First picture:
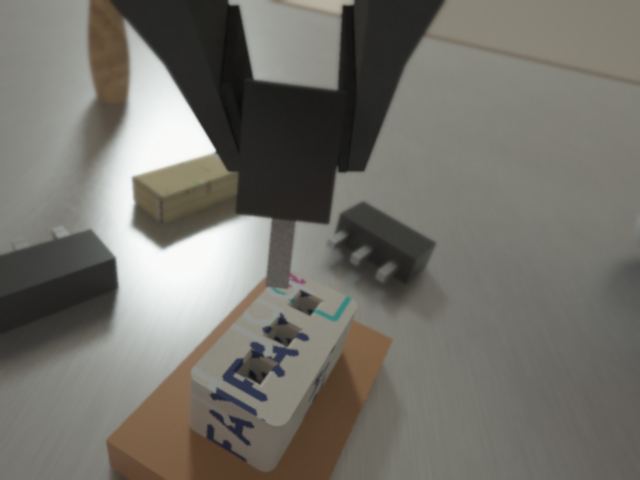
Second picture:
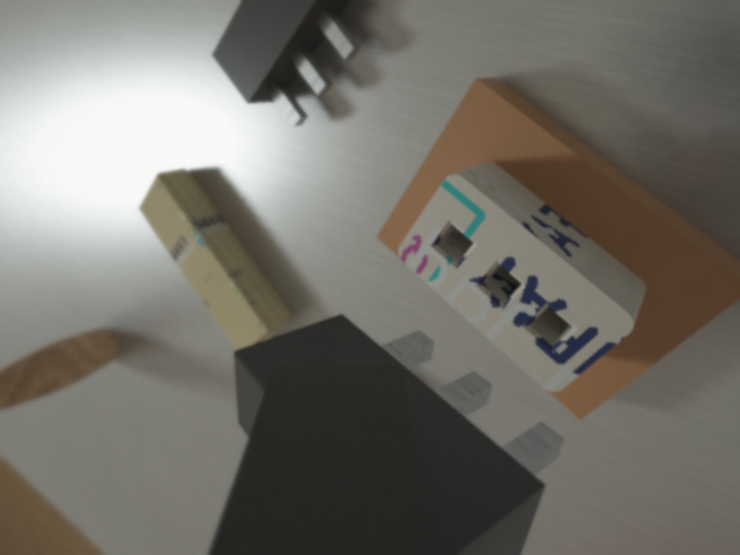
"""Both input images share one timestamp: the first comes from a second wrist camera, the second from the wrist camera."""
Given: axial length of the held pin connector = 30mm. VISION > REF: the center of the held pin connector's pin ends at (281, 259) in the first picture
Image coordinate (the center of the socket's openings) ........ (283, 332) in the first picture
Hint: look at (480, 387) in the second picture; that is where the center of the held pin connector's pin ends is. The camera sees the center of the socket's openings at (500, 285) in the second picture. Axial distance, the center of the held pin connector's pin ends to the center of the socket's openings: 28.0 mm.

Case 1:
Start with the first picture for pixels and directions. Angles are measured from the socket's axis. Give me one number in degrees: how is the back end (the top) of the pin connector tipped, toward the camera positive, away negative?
-20°
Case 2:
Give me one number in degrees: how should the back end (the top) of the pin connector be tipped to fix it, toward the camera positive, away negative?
+20°
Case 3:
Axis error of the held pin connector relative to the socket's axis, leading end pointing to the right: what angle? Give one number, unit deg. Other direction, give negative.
5
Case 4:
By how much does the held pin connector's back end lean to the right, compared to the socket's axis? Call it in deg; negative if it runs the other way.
-5
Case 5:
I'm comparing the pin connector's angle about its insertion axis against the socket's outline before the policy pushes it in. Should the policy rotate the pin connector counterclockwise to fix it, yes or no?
No.
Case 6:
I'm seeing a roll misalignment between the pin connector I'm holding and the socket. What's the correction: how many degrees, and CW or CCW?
24° CW
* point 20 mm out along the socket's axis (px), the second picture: (458, 325)
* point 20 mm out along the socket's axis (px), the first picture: (296, 268)
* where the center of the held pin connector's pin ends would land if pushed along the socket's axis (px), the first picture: (263, 356)
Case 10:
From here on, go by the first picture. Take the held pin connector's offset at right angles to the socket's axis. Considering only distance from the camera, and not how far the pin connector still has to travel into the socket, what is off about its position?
It is too close to the camera
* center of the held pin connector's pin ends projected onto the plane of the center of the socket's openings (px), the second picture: (535, 315)
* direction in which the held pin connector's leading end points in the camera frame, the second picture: [0.79, -0.25, 0.56]
